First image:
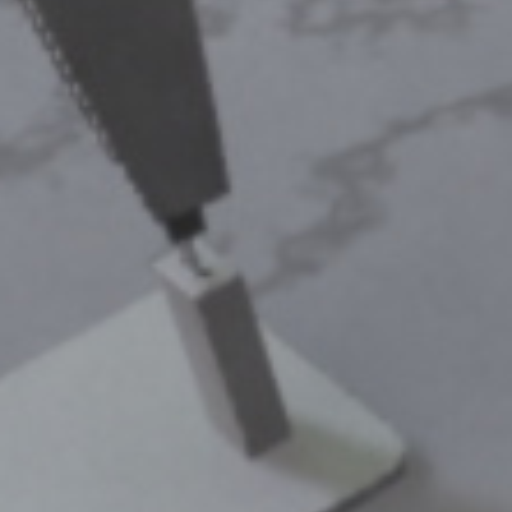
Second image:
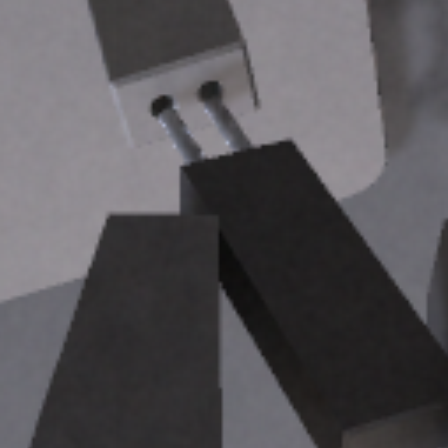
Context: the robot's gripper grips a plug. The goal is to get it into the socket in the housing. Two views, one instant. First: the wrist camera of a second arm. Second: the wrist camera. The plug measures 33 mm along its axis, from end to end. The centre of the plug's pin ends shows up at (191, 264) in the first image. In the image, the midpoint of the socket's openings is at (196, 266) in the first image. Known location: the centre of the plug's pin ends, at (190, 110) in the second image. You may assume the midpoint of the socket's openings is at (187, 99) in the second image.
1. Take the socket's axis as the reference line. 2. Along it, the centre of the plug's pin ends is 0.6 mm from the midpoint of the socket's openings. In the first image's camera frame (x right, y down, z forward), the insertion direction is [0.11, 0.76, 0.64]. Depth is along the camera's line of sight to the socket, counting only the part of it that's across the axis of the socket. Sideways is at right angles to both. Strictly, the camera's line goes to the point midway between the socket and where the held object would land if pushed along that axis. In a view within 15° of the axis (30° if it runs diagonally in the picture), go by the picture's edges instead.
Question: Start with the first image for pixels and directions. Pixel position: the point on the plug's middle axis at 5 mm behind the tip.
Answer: (183, 235)

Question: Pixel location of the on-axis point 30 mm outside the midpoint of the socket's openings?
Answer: (124, 53)

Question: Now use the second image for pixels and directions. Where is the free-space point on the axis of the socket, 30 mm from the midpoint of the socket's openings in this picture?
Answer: (292, 420)

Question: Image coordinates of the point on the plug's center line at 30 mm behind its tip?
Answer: (385, 408)

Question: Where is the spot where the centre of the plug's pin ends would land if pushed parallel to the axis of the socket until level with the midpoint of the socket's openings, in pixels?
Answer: (189, 105)

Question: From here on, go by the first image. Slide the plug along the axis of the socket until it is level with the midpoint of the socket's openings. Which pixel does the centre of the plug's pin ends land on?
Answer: (192, 268)

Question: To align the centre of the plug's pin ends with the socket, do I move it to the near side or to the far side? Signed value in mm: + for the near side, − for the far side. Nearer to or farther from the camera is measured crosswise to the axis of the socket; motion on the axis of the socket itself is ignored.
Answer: -0.2

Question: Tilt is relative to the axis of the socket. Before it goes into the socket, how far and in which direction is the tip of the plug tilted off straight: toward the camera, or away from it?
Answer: 10.0° away from the camera

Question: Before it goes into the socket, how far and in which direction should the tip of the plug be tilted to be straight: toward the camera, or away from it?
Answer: 10.0° toward the camera

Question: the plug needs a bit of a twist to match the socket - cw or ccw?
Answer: ccw

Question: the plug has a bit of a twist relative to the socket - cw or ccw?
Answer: cw
